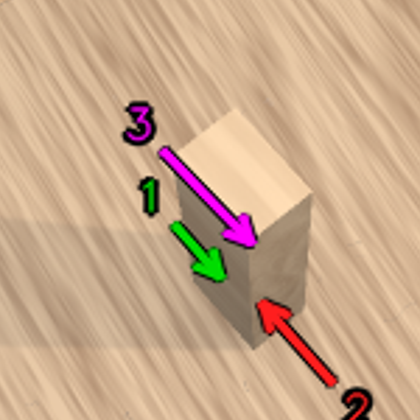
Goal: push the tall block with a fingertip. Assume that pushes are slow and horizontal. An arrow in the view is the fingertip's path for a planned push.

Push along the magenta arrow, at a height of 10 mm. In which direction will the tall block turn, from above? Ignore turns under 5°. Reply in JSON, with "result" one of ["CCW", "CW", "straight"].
{"result": "CW"}
